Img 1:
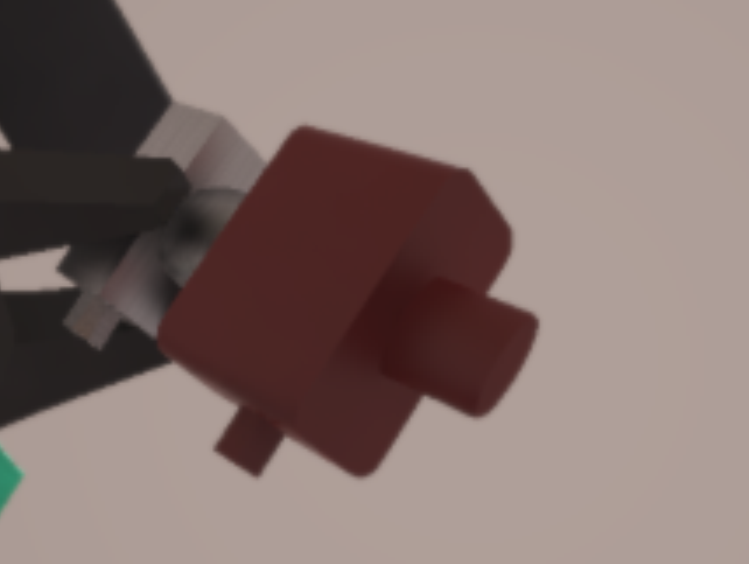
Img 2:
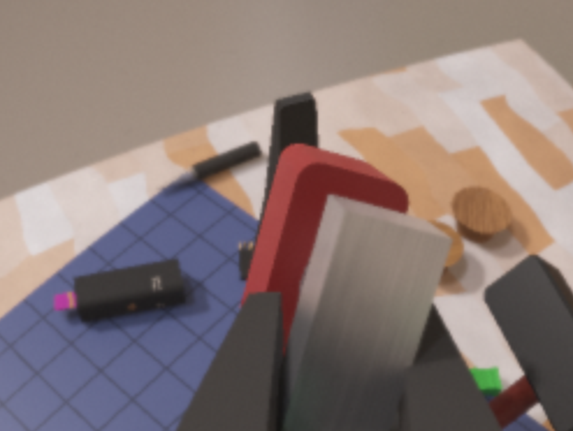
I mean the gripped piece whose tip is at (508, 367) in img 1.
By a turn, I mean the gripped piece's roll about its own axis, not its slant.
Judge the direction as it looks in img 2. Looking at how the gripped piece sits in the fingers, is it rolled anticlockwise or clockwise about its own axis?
Clockwise
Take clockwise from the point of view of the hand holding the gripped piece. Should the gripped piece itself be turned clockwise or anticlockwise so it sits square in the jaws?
Anticlockwise
